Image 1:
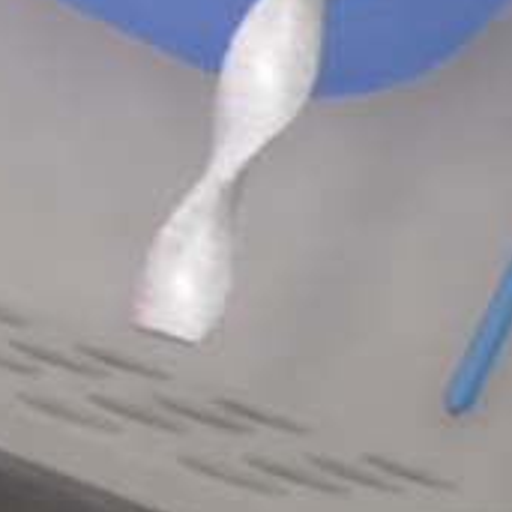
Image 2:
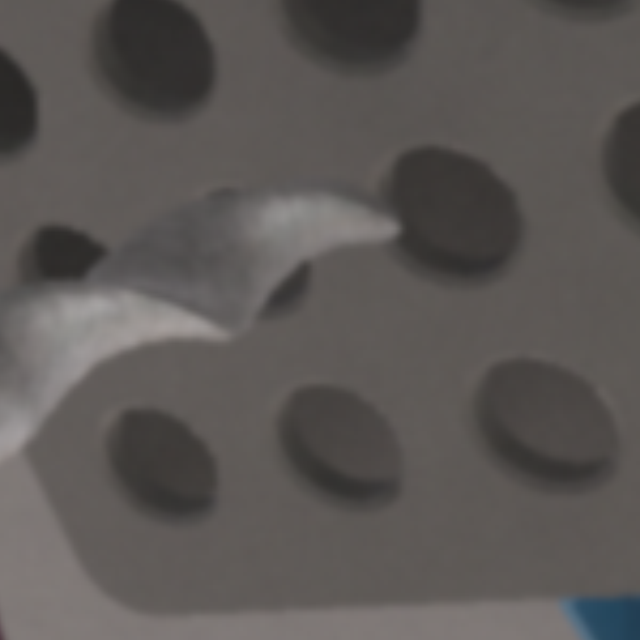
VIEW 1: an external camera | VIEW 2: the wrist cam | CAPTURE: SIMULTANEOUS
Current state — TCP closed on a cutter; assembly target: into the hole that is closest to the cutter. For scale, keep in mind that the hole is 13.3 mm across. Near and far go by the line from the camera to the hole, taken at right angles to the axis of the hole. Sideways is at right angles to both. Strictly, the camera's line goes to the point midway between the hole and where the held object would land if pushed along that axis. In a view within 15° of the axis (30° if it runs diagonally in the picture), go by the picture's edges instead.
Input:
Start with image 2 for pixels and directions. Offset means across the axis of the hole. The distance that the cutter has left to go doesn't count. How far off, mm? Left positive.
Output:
7 mm
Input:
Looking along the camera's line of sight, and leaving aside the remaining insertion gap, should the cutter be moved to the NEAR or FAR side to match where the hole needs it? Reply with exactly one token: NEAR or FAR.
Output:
FAR
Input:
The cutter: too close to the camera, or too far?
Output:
Too close
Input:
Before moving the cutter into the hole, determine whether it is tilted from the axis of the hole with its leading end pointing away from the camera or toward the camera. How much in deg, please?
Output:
Away, 5.4 degrees
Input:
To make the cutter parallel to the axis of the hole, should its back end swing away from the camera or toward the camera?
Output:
Away
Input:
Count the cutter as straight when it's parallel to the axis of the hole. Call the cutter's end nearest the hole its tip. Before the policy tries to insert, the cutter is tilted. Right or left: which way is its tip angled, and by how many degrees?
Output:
Right, 12.1 degrees
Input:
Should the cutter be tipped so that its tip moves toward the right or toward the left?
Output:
Its tip should move toward the left.
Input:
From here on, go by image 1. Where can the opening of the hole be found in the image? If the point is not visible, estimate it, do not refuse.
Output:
(142, 415)
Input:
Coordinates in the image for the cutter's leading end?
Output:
(164, 335)
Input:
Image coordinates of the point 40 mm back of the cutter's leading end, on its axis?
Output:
(279, 44)
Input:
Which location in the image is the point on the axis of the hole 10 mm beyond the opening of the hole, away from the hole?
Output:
(167, 339)
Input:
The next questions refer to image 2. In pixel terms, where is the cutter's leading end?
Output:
(340, 208)
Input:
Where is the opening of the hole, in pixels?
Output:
(443, 216)
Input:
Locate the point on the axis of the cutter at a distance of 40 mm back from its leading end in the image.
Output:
(62, 340)
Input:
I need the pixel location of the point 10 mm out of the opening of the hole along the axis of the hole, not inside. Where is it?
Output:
(398, 268)
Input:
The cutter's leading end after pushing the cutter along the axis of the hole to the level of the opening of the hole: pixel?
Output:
(385, 159)
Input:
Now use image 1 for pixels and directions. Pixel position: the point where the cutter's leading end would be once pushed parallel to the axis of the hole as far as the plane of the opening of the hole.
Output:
(140, 407)
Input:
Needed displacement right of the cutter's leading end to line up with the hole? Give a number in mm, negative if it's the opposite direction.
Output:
1
